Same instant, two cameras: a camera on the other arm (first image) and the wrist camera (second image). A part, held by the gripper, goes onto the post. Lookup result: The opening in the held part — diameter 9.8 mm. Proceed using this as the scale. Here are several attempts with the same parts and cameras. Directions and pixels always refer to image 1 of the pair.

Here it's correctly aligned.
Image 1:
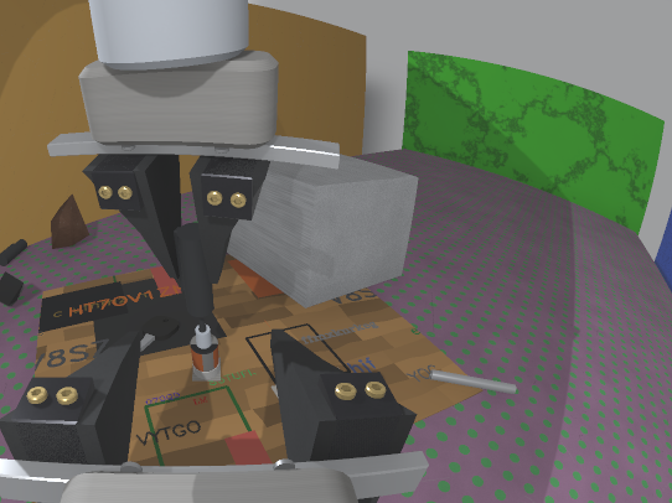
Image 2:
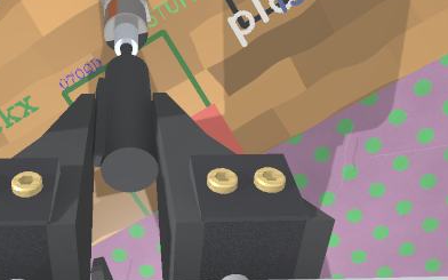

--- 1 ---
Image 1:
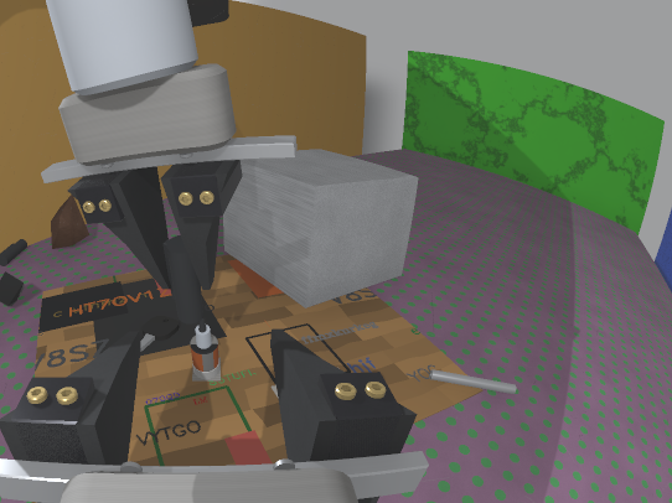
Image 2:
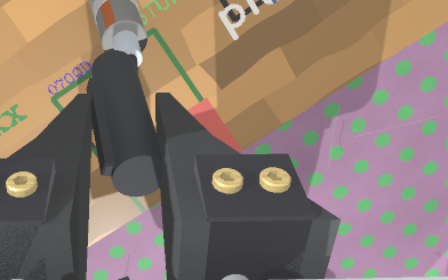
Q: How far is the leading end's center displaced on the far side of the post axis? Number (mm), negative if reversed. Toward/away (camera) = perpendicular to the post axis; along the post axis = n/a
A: +4.5
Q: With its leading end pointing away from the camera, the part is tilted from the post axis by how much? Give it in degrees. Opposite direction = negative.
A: 0
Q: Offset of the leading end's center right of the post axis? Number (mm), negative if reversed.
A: -5.5
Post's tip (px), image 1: (201, 320)
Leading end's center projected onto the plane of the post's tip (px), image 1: (190, 314)
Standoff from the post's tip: 0.2 mm

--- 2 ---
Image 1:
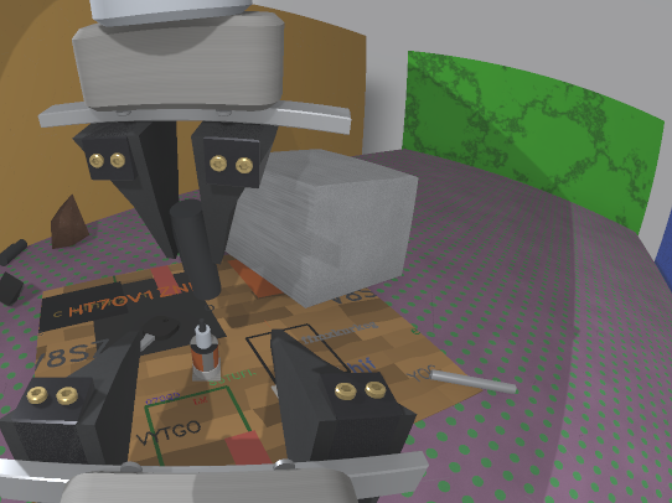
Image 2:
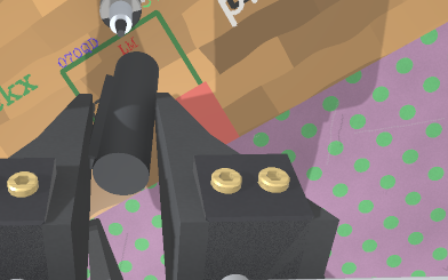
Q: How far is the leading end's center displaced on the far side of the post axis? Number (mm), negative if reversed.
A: -2.9
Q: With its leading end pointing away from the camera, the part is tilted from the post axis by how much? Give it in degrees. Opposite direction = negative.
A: +1
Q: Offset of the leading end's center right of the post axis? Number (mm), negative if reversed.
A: +4.2
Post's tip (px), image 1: (201, 320)
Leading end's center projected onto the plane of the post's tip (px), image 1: (210, 323)
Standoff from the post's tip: 24.0 mm

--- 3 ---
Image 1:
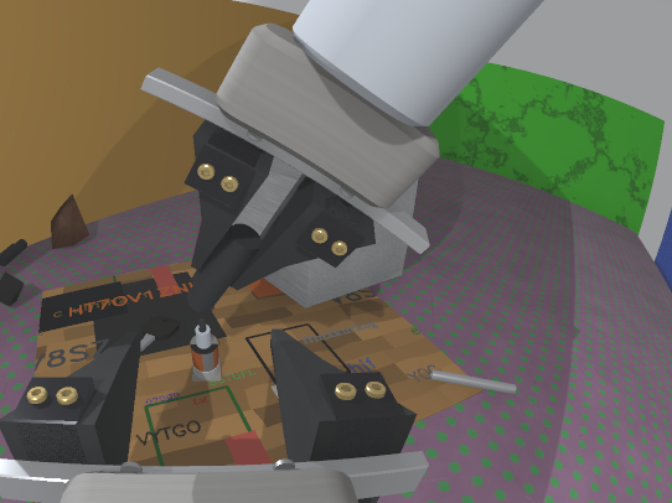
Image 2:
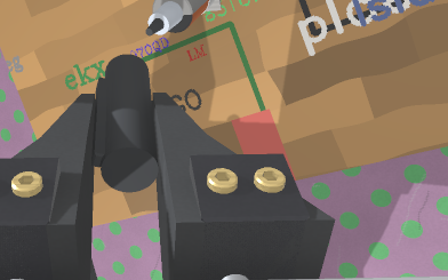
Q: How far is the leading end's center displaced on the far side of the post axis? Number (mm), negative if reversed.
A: -5.8
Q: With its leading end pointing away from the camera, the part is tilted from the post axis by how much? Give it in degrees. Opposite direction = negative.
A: +11
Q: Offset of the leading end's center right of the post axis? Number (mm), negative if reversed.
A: +0.1
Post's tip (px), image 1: (201, 320)
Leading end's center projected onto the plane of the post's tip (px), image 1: (202, 328)
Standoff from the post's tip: 20.2 mm

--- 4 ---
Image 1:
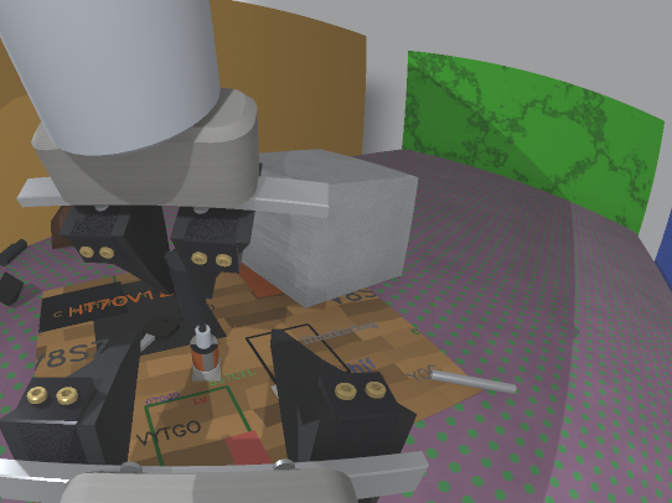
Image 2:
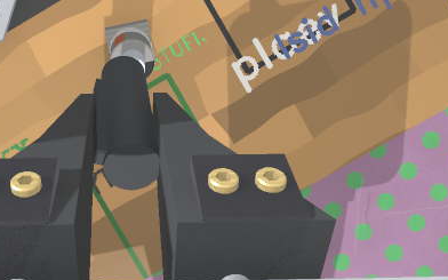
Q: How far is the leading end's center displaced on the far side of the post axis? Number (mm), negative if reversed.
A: +1.9
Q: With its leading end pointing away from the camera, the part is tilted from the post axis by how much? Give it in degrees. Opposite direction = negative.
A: +13
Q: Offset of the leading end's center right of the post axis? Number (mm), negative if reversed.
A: -3.2
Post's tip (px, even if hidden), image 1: (201, 320)
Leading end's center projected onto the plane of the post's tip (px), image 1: (195, 317)
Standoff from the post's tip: 3.7 mm

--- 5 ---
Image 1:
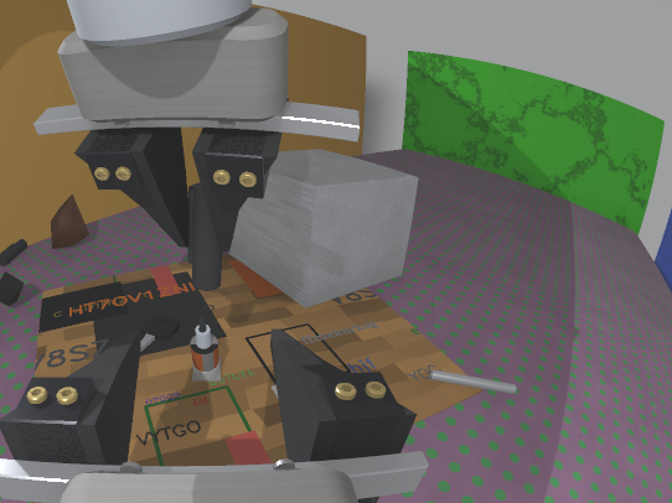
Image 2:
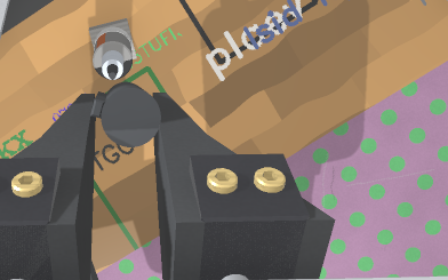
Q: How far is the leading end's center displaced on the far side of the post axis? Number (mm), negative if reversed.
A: -2.0
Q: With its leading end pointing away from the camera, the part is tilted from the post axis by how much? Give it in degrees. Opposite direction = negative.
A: -15
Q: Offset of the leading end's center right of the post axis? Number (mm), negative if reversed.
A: +3.9
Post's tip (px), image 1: (201, 320)
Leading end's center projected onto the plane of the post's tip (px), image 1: (209, 322)
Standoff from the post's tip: 27.2 mm
